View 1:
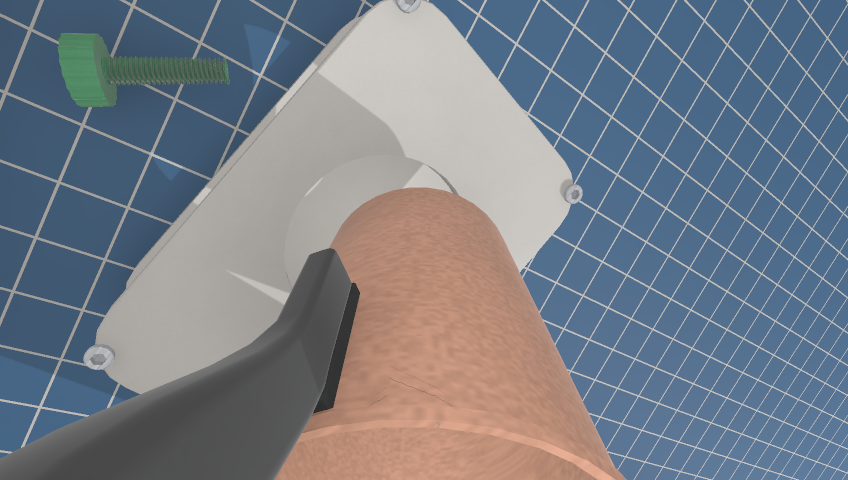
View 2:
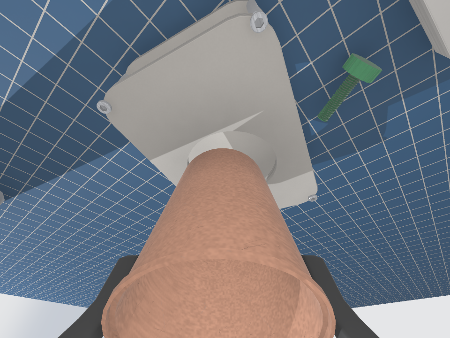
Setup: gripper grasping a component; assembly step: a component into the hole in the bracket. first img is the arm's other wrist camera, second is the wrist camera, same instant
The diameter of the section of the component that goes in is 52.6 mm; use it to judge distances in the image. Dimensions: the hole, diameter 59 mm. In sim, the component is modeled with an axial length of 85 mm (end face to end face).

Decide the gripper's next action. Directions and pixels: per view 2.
Swing the component's tail end 21° away from the viewer, pivoting on its tip. Move the component 6 mm to the right and 5 mm toward the viewer. Then slide it straight in.
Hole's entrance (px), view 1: x=383, y=251
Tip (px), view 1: x=418, y=273
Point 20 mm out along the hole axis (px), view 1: x=403, y=274
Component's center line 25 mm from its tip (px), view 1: x=417, y=323
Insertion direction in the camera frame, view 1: [-0.34, -0.29, 0.89]
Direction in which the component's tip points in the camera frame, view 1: [0.00, -0.43, 0.90]
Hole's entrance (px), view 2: x=232, y=167
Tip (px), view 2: x=222, y=187
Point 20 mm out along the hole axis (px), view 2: x=232, y=191
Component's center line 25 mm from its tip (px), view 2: x=222, y=210
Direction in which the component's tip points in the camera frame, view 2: [0.00, -0.43, 0.90]
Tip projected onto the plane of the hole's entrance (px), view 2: x=223, y=173
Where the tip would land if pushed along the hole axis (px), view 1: x=406, y=259
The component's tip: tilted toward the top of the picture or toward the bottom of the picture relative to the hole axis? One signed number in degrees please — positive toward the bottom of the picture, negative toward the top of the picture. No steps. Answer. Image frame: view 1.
-7
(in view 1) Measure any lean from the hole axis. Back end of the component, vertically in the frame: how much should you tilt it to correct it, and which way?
7°, up
